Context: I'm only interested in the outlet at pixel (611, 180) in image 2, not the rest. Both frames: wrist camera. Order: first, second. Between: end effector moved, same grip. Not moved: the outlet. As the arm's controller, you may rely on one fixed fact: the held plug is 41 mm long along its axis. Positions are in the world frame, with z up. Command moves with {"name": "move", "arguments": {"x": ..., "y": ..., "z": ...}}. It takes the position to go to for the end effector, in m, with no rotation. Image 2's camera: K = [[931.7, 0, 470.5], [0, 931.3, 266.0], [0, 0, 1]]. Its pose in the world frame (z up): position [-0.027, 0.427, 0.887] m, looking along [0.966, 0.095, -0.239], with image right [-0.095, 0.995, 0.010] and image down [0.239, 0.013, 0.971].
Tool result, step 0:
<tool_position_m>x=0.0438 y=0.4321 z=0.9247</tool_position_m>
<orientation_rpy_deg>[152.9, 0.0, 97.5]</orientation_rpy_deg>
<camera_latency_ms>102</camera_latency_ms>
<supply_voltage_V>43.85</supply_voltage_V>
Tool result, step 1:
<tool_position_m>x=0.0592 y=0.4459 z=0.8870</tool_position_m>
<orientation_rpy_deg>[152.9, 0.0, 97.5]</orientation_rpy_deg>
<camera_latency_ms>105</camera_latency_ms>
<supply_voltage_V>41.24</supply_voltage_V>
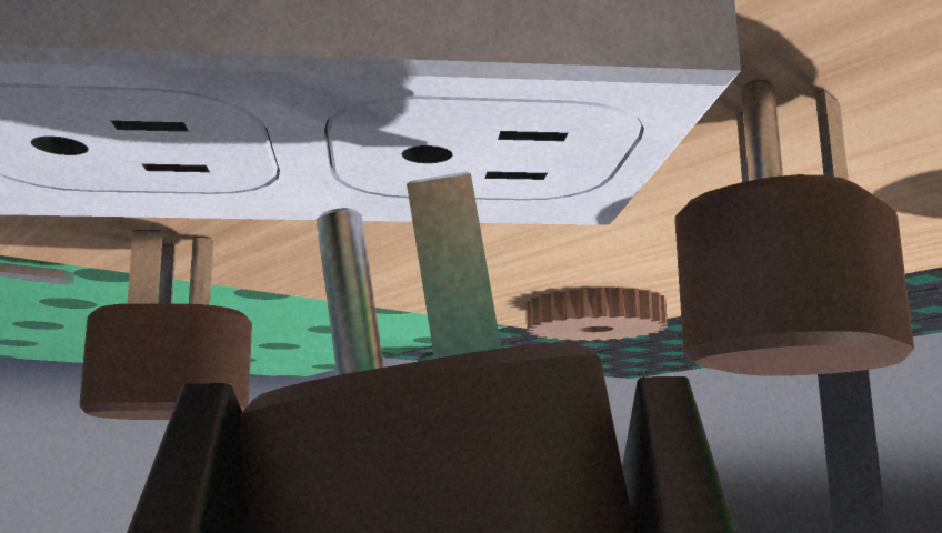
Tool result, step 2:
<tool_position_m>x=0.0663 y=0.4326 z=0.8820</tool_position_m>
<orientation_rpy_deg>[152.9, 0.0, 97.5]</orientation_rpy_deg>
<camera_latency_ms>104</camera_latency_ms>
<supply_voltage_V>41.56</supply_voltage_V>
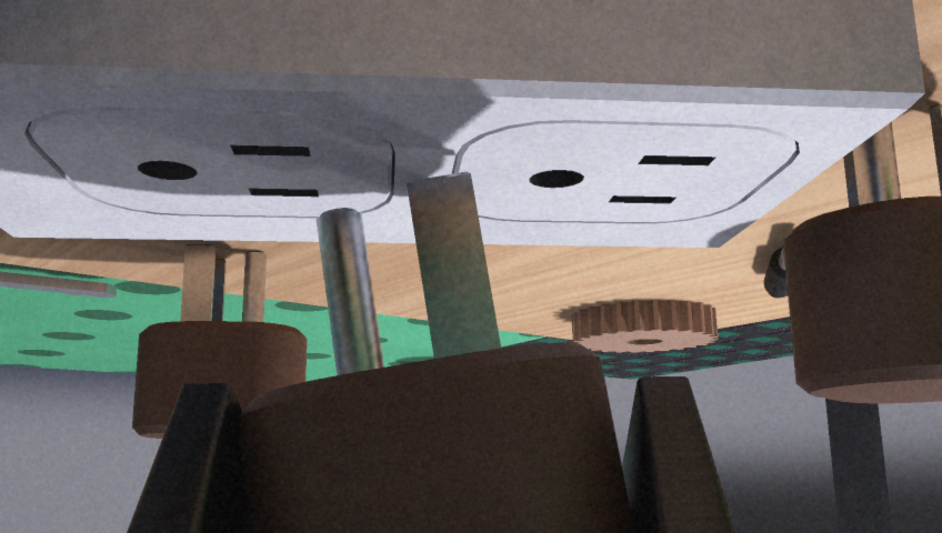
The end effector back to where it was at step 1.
{"name": "move", "arguments": {"x": 0.0592, "y": 0.4459, "z": 0.8870}}

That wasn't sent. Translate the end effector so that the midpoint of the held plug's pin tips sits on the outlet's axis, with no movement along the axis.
{"name": "move", "arguments": {"x": 0.0652, "y": 0.4555, "z": 0.8820}}

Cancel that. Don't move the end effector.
{"name": "move", "arguments": {"x": 0.0663, "y": 0.4326, "z": 0.8820}}

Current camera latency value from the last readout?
104 ms
